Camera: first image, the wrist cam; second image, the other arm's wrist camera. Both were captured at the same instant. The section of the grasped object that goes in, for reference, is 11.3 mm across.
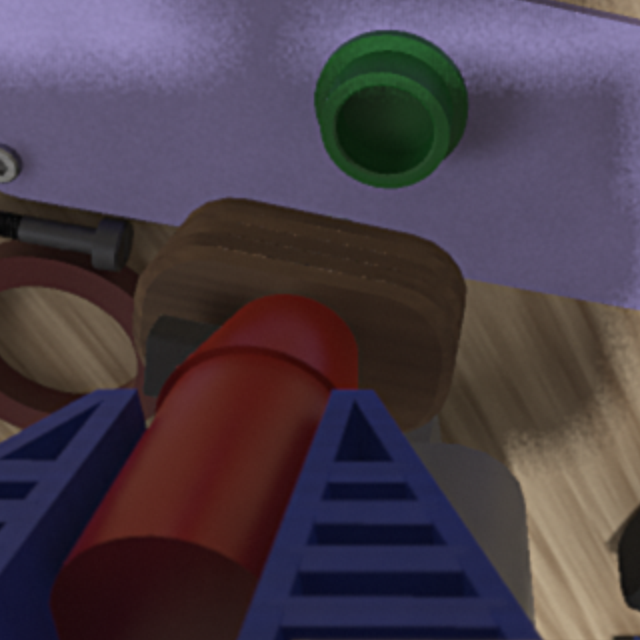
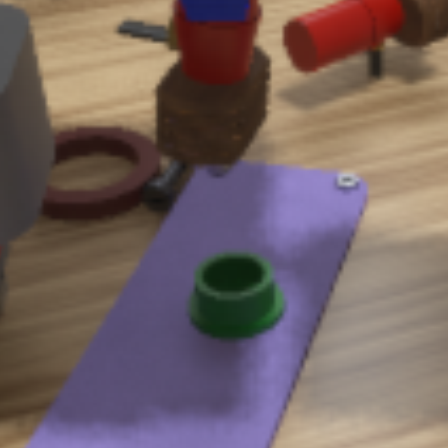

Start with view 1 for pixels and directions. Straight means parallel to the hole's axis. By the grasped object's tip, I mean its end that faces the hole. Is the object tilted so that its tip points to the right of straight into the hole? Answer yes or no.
yes
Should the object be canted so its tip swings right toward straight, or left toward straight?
Left
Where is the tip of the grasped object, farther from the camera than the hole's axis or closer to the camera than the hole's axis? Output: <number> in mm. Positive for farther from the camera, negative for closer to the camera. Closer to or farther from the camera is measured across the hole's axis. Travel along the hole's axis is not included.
+3
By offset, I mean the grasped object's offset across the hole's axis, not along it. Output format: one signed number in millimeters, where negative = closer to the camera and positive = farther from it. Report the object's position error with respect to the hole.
3
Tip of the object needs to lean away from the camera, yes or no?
No
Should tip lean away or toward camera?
toward
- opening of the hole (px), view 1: x=384, y=132
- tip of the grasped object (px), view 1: x=332, y=261
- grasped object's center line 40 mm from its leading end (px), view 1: x=214, y=523
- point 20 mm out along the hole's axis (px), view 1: x=363, y=214
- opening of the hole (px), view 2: x=233, y=274
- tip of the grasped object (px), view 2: x=212, y=156
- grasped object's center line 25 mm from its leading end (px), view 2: x=216, y=32
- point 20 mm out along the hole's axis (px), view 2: x=225, y=190
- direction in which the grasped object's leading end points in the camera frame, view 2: [-0.10, 0.76, 0.64]
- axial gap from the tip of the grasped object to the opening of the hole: 26 mm
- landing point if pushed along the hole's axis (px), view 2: x=223, y=266
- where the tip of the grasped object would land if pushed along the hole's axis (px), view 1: x=366, y=147
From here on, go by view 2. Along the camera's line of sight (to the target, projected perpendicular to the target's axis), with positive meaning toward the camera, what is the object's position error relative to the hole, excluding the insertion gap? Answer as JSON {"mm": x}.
{"mm": -3}
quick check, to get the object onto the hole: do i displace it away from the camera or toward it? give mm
toward the camera, 3 mm
